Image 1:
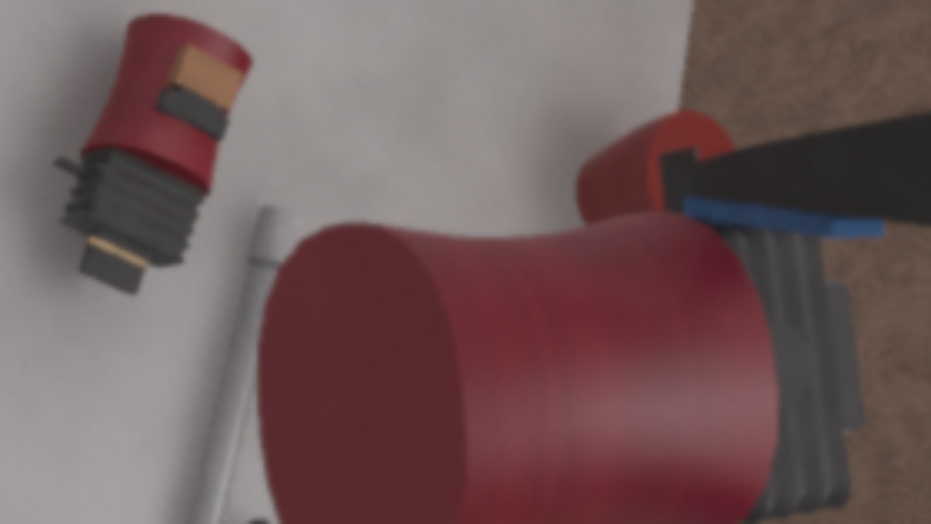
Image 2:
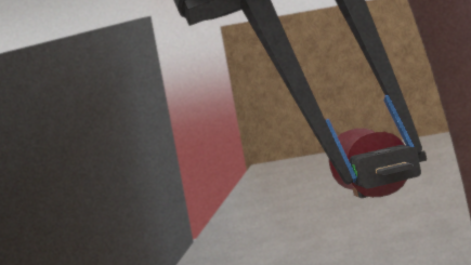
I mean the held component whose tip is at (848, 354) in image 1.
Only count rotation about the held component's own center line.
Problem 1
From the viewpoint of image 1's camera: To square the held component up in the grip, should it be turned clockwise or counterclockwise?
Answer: clockwise

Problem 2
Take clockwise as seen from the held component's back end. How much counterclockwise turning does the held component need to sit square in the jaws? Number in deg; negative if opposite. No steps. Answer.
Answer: -9

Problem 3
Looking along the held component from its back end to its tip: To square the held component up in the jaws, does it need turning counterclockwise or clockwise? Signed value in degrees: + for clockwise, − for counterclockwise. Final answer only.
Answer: 9

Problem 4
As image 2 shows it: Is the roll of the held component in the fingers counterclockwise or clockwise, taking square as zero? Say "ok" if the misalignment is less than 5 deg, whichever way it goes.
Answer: clockwise

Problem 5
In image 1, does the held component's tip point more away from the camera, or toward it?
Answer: away
